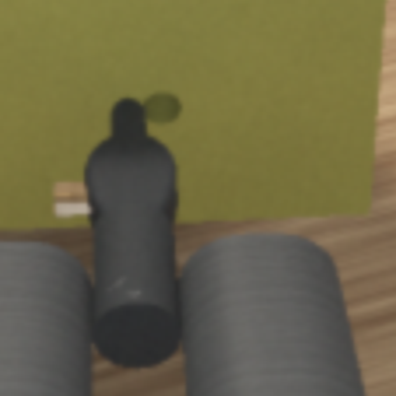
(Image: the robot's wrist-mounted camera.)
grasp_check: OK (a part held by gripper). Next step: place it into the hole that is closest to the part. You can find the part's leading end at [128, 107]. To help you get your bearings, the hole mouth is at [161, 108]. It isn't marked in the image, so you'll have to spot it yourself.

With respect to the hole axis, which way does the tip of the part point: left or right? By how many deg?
1° right

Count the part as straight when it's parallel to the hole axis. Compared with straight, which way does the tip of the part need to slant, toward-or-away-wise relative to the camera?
Toward the camera

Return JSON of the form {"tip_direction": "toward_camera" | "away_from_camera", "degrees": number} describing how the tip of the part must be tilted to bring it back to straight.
{"tip_direction": "toward_camera", "degrees": 2}
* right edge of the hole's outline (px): [181, 107]
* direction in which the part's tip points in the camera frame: [0.02, -0.49, 0.87]
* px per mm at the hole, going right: 9.8

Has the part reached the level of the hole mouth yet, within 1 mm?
yes
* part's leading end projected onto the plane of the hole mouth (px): [127, 106]
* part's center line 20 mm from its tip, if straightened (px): [136, 242]
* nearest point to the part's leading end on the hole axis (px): [161, 109]
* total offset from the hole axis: 3.5 mm
